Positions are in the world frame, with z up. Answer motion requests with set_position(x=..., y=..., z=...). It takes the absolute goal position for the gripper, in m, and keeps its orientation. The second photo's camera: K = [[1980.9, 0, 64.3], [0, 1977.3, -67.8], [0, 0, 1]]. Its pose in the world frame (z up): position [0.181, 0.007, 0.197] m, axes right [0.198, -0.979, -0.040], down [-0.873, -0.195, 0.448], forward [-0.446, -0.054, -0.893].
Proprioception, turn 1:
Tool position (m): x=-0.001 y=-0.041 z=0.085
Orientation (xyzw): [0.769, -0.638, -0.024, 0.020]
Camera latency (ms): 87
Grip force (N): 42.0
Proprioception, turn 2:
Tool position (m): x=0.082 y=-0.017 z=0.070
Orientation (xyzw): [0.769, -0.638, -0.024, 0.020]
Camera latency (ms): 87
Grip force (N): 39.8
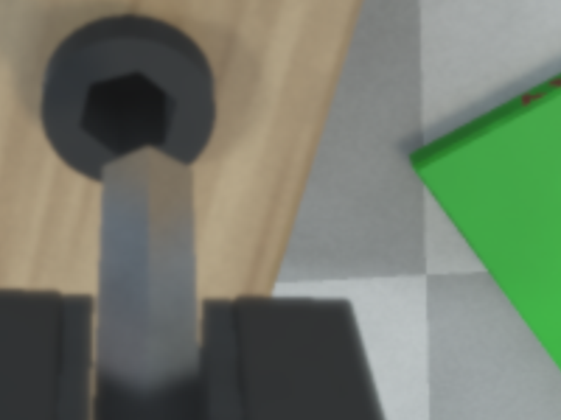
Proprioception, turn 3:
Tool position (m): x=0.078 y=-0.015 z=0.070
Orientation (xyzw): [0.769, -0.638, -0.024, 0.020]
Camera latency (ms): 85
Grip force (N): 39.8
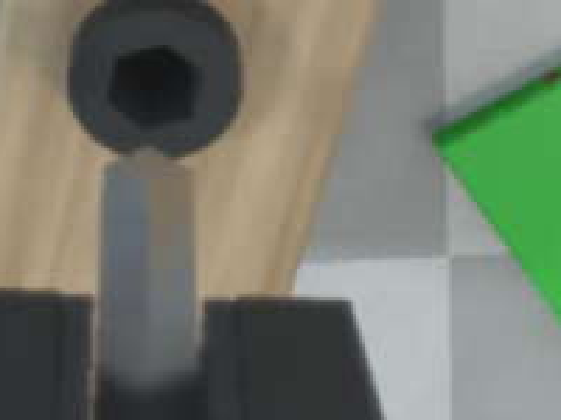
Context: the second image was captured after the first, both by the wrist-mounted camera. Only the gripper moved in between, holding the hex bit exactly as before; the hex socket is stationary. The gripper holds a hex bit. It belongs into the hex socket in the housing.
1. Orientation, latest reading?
[0.769, -0.638, -0.024, 0.020]
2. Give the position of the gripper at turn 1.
x=-0.001 y=-0.041 z=0.085
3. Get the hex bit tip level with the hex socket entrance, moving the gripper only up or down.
set_position(x=0.078, y=-0.015, z=0.058)
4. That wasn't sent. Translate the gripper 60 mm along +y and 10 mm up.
set_position(x=0.078, y=0.045, z=0.080)
